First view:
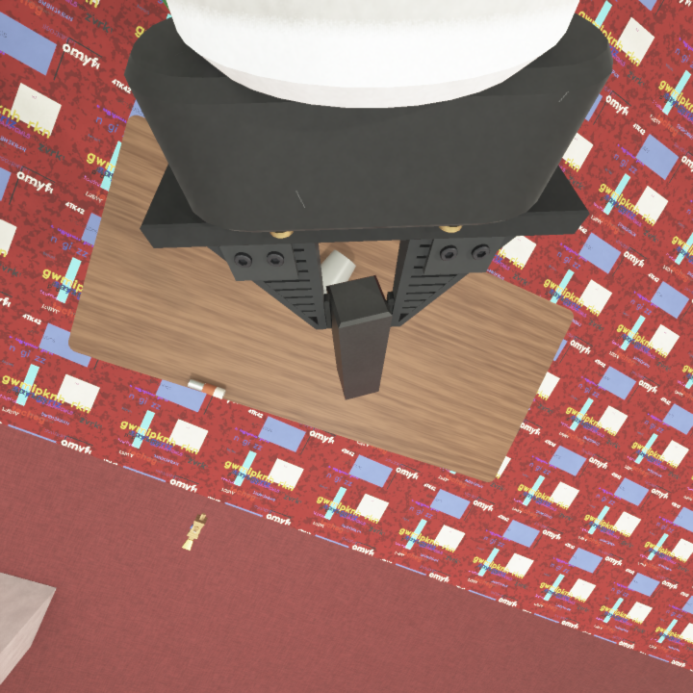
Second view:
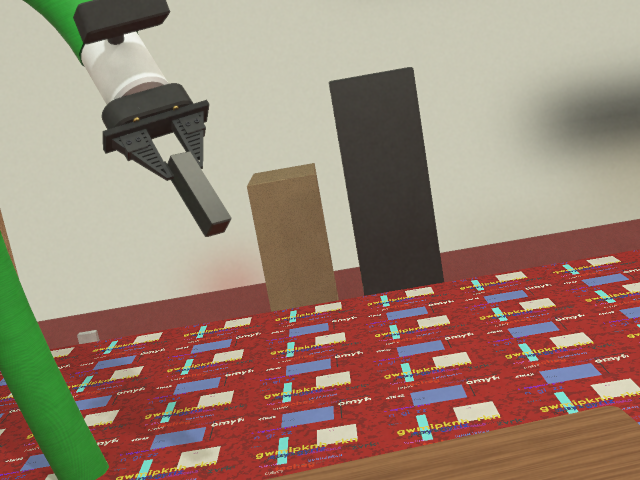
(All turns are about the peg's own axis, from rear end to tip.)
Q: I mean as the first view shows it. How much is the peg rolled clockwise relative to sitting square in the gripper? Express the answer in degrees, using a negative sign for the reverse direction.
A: -12.8
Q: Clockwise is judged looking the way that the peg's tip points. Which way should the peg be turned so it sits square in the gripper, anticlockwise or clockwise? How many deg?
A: 12.8 degrees clockwise
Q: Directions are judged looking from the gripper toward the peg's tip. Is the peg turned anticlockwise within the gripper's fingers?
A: Yes
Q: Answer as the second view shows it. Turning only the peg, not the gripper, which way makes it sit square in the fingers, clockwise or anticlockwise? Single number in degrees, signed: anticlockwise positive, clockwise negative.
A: 12.8
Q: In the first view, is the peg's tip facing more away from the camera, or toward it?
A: Away
